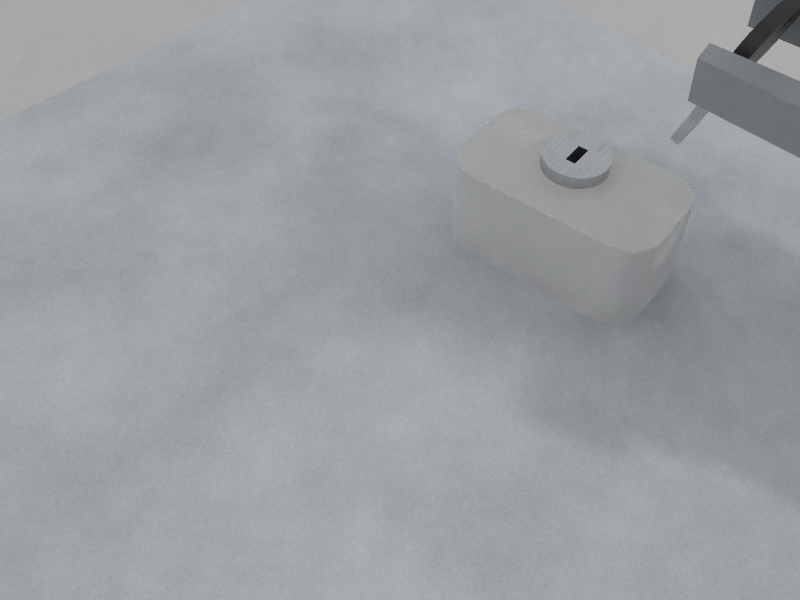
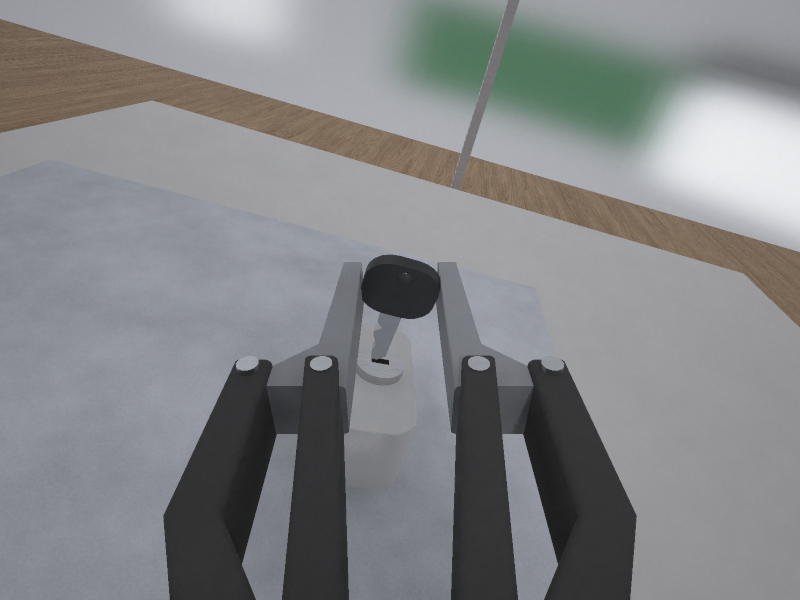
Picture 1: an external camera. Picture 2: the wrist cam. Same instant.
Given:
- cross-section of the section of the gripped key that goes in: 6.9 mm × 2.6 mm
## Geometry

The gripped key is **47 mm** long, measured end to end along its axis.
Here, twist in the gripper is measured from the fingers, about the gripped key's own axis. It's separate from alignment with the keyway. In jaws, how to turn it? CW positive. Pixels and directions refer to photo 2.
-8°
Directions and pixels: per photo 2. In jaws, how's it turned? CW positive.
+8°
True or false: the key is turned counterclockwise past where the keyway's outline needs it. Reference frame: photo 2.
False
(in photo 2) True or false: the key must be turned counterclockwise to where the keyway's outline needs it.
True
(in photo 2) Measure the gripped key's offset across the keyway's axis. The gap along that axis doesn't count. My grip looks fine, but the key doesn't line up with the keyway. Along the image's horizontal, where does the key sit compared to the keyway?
To the left of it.
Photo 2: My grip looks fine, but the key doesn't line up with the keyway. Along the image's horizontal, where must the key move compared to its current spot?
To the right of it.
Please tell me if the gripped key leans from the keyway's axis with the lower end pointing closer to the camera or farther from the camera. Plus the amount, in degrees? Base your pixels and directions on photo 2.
farther, 19 deg
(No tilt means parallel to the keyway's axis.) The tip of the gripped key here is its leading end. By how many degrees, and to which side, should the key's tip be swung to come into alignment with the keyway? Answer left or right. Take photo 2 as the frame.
3 degrees, right
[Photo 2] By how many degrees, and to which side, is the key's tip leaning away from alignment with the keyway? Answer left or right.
3 degrees, left
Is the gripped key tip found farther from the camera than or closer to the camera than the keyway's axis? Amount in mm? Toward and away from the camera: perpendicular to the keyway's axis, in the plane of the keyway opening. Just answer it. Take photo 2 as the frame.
closer, 30.2 mm
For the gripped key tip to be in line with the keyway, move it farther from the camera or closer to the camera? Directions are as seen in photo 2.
farther
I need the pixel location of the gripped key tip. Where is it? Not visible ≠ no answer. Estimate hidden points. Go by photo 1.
[675, 139]
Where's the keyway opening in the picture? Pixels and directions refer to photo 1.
[576, 154]
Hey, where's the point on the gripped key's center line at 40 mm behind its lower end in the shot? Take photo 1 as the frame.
[772, 27]
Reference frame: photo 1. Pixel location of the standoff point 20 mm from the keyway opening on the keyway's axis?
[588, 99]
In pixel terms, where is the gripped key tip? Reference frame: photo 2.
[374, 355]
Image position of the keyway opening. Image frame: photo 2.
[380, 361]
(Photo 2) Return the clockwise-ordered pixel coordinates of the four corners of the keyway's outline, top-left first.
[371, 357], [389, 360], [389, 365], [371, 362]
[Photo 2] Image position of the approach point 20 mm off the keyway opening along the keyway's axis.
[391, 323]
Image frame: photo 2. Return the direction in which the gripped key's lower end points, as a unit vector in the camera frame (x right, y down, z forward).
[-0.24, 0.61, 0.76]
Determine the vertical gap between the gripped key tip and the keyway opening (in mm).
25.4 mm
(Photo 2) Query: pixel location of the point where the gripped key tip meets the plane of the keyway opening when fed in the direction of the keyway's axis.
[359, 408]
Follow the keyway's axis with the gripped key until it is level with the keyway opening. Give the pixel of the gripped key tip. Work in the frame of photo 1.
[654, 210]
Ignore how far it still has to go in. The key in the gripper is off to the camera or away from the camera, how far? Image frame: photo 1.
To the camera, 17.0 mm.
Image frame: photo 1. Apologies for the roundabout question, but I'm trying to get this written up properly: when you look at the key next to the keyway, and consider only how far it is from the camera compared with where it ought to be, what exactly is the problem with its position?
It's too close to the camera
